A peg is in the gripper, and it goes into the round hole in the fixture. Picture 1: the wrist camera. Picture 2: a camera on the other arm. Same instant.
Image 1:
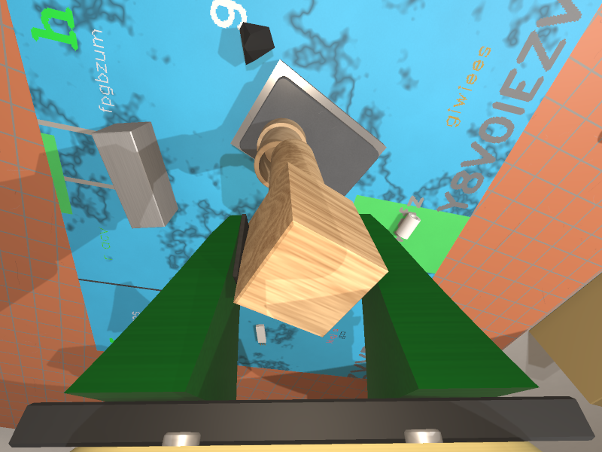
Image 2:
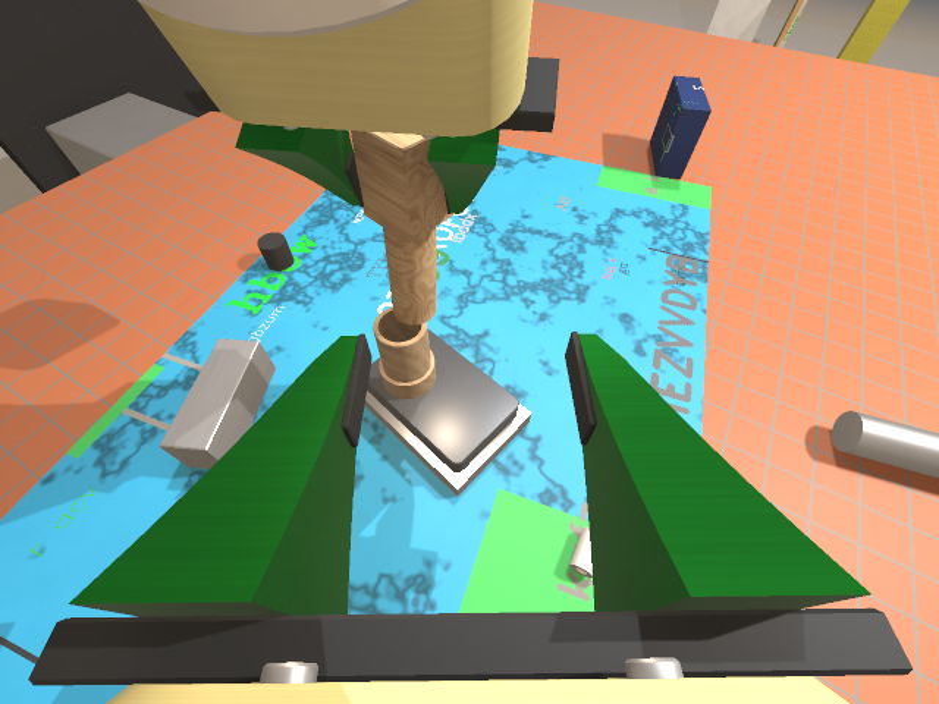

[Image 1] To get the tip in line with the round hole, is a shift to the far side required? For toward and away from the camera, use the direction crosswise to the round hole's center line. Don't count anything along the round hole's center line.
Yes
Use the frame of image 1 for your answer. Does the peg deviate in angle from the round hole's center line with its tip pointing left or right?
Left
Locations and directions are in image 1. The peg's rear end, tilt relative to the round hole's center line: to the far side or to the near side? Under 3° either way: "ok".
ok
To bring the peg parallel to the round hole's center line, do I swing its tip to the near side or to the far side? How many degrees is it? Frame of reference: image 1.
1° to the near side
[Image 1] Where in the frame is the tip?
(292, 160)
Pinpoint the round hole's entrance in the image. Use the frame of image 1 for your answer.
(279, 167)
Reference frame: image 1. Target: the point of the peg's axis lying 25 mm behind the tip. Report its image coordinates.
(295, 180)
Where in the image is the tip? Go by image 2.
(414, 308)
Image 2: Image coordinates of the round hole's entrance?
(400, 324)
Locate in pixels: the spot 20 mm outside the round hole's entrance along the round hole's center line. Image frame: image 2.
(394, 295)
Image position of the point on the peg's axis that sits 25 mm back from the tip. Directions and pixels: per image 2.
(412, 268)
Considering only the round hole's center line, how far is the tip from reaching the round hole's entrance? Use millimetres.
6.6 mm
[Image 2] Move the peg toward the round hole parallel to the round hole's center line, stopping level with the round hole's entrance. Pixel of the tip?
(415, 317)
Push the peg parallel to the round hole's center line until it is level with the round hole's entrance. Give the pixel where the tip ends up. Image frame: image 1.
(292, 156)
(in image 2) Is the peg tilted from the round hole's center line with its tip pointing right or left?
Left
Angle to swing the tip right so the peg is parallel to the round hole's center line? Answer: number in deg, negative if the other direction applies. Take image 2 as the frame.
3
